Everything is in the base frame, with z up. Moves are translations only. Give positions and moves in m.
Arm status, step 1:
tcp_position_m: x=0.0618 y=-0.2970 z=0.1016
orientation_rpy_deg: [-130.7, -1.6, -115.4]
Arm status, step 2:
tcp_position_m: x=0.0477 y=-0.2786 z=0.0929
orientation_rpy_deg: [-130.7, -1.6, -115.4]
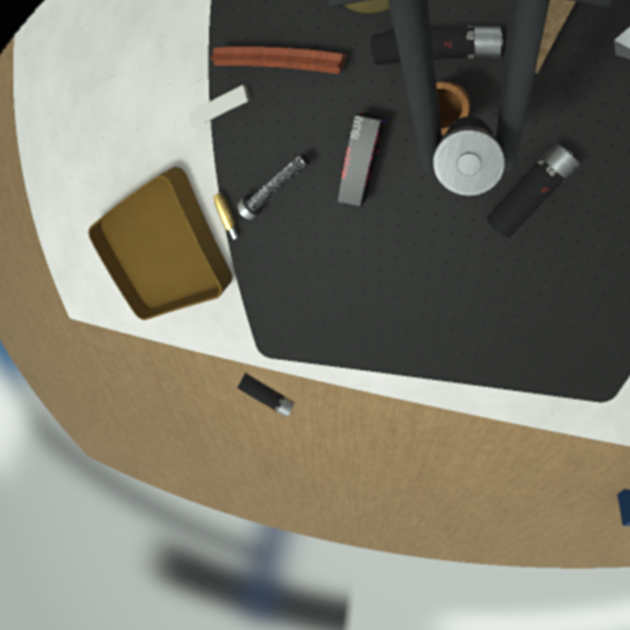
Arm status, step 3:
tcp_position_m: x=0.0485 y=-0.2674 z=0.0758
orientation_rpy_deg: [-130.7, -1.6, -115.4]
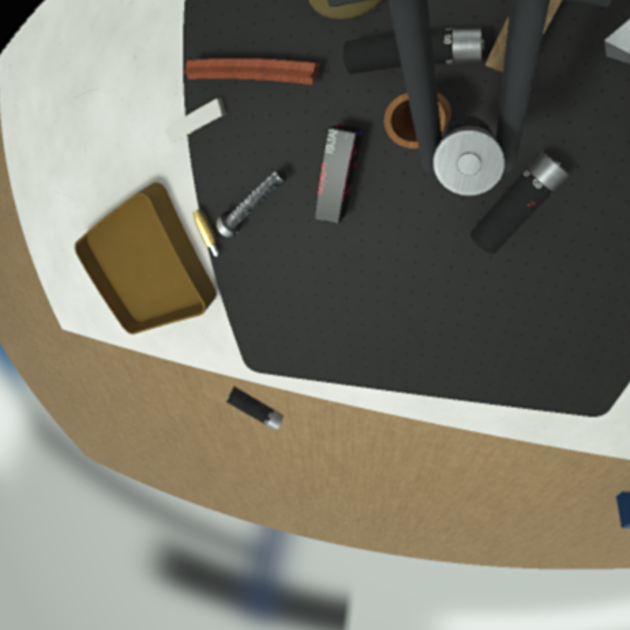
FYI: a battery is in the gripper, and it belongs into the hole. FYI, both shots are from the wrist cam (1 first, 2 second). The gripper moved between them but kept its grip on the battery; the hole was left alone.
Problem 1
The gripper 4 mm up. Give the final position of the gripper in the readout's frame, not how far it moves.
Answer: x=0.0485 y=-0.2674 z=0.0798
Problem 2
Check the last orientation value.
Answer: [-130.7, -1.6, -115.4]
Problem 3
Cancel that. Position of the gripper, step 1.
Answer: x=0.0618 y=-0.2970 z=0.1016
